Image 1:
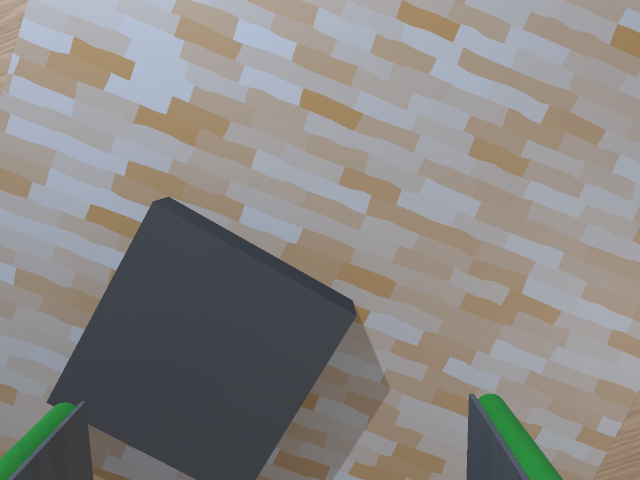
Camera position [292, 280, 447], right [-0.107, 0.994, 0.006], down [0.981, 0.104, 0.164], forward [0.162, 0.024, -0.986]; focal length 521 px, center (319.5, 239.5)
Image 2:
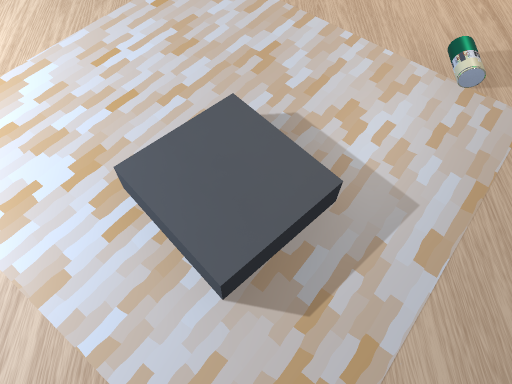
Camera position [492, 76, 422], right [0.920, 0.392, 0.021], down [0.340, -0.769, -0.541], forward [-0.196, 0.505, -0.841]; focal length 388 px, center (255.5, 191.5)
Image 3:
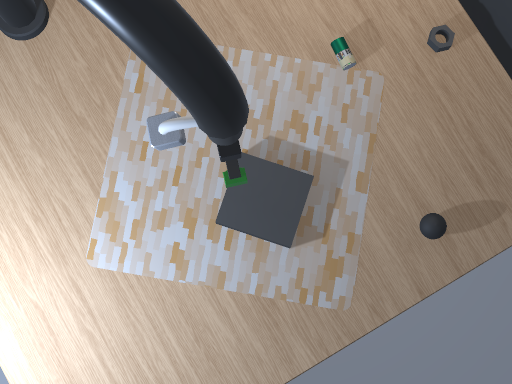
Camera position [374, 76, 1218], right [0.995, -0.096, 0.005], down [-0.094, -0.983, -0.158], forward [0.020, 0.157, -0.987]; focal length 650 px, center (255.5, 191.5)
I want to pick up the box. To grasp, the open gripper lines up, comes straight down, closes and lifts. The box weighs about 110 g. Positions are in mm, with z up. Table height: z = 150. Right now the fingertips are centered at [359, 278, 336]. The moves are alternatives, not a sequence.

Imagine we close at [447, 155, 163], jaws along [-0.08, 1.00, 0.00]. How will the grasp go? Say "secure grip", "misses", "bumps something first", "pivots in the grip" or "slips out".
bumps something first

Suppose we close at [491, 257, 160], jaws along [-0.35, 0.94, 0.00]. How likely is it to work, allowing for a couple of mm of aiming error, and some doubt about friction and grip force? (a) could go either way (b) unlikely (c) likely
b

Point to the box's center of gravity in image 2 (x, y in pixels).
[228, 184]

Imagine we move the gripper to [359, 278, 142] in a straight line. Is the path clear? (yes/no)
no

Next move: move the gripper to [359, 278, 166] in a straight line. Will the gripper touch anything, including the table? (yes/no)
yes

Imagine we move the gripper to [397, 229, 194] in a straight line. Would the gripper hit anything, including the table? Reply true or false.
false
